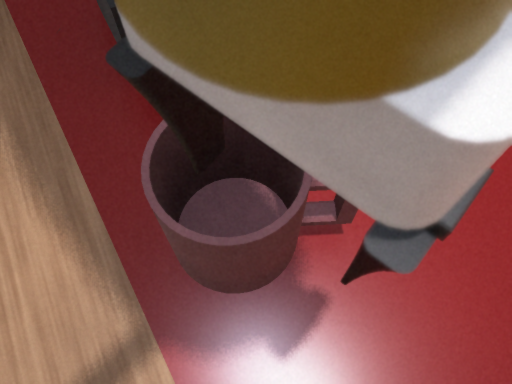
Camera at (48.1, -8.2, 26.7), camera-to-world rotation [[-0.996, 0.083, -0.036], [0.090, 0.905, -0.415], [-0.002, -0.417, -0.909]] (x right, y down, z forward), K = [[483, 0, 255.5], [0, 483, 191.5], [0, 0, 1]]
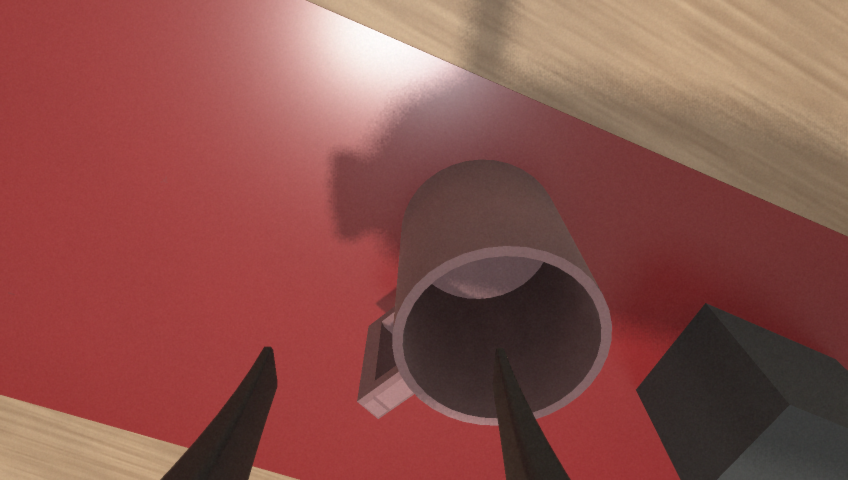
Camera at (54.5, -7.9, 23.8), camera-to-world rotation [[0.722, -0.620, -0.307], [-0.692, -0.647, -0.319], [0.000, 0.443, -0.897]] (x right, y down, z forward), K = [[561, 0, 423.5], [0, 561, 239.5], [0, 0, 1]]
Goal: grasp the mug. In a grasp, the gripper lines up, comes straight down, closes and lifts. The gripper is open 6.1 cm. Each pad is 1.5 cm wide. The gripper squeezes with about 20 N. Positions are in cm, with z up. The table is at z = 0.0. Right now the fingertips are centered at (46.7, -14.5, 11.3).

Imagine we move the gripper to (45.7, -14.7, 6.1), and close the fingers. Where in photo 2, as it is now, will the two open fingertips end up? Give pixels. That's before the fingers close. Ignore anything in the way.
(296, 294) and (461, 295)

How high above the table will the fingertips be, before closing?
6.1 cm

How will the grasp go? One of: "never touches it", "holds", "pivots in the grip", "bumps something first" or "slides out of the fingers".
holds

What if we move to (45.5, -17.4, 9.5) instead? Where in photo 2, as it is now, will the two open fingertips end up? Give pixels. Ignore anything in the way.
(332, 401) and (516, 402)

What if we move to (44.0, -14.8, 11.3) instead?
(225, 423) and (431, 424)
